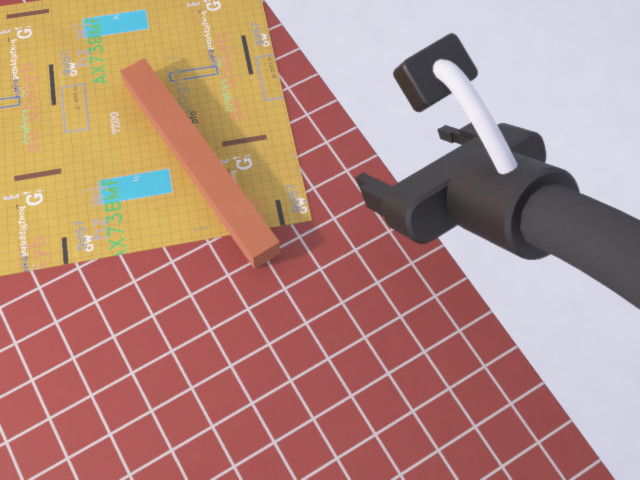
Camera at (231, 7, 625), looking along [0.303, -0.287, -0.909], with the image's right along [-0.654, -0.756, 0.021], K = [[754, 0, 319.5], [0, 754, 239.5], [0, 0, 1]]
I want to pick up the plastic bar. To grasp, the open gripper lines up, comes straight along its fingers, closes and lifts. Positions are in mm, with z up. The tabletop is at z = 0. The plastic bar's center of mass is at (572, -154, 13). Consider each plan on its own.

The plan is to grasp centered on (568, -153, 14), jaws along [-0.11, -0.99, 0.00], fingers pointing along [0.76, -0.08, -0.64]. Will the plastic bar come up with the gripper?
Yes

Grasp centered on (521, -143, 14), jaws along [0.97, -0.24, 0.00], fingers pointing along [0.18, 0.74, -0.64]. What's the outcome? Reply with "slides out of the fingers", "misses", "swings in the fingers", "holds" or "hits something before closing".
hits something before closing

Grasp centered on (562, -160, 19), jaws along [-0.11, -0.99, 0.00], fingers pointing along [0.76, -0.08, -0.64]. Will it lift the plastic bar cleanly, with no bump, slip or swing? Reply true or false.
true
